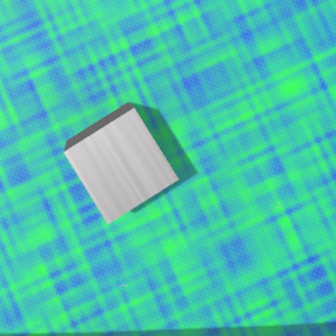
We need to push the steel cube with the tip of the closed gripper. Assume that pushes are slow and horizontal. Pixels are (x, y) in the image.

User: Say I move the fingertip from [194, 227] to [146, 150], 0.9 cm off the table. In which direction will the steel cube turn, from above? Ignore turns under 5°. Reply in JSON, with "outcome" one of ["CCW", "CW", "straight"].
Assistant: {"outcome": "CCW"}
